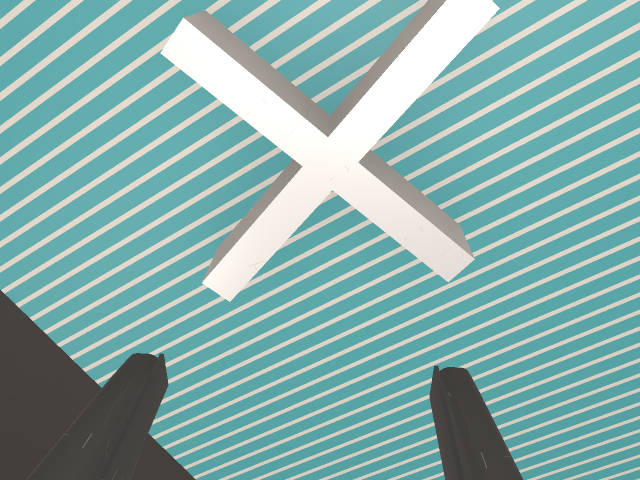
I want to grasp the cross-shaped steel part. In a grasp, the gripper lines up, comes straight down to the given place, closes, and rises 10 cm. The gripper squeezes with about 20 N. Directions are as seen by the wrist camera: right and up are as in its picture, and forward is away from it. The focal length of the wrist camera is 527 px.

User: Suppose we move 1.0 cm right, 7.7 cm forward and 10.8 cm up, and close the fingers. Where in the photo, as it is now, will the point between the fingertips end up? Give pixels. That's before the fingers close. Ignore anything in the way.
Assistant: (334, 31)

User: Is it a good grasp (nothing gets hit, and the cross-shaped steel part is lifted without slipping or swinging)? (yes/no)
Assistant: no

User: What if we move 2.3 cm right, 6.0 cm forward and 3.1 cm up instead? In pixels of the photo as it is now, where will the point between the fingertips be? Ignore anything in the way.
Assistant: (373, 238)

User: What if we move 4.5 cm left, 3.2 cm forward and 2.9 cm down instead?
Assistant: (146, 446)
